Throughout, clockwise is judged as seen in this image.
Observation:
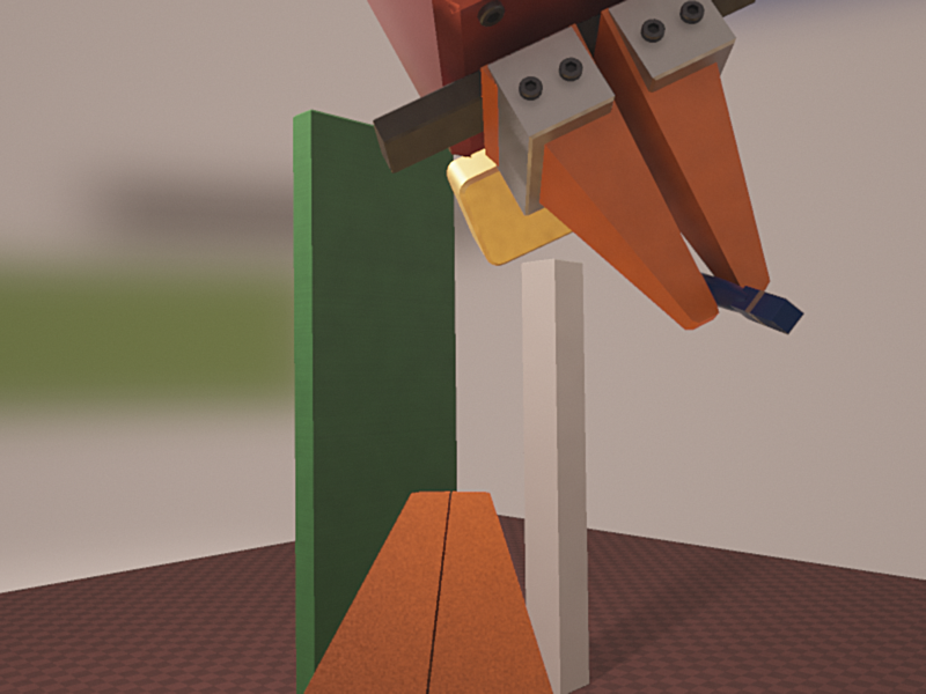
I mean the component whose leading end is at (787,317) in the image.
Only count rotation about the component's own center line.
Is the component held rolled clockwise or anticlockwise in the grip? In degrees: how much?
anticlockwise, 30°

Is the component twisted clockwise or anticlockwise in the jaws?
anticlockwise
